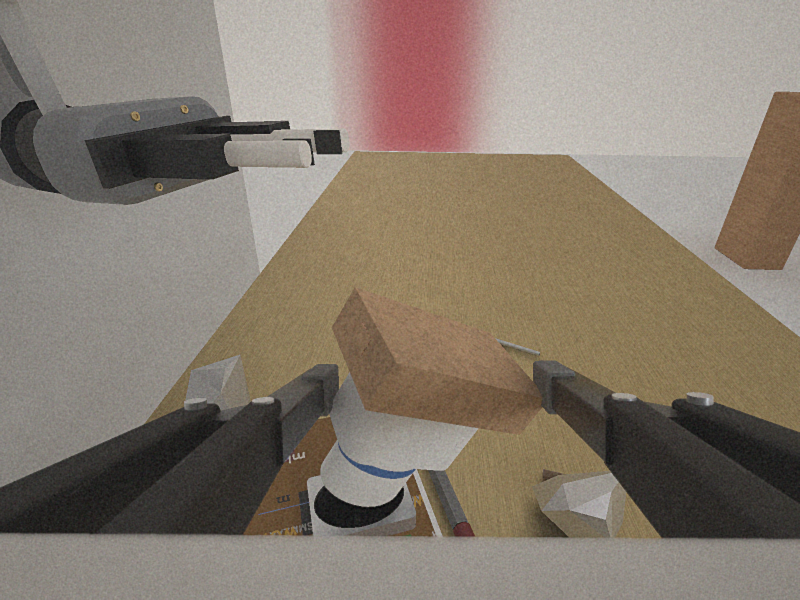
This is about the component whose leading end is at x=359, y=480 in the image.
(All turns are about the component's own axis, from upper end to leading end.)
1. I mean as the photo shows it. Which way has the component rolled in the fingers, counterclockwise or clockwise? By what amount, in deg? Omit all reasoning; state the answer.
27° counterclockwise
